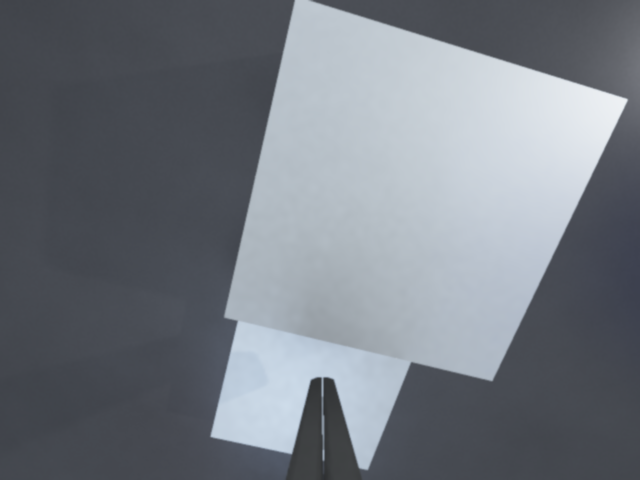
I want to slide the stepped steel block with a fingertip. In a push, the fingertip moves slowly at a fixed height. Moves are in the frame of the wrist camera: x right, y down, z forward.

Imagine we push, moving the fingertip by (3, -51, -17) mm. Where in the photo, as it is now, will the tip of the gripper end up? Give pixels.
(335, 192)

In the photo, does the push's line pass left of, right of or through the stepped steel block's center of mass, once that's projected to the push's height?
Left of it

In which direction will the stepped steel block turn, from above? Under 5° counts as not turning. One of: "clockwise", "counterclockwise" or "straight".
clockwise
